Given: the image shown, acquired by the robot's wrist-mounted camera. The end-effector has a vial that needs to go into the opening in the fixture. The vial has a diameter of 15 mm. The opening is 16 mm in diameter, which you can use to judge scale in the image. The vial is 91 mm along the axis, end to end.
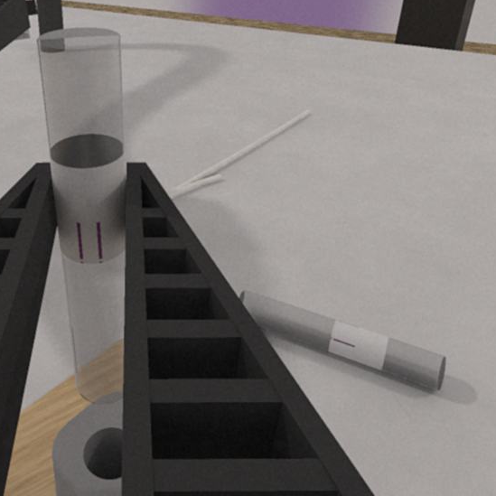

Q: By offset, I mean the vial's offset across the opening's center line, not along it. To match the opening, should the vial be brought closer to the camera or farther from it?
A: Farther

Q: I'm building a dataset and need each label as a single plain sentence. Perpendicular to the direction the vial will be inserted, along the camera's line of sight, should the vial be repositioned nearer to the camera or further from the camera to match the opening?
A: It should be repositioned further from the camera.

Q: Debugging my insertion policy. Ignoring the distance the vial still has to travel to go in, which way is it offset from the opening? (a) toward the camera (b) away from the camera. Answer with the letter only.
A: a

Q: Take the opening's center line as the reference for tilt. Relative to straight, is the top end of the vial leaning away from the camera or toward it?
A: It leans 3 degrees toward the camera.

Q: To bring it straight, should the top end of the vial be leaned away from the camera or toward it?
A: Lean it 3 degrees away from the camera.

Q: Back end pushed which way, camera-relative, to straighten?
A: Away from the camera.

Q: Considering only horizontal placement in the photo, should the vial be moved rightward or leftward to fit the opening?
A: It should be moved rightward.
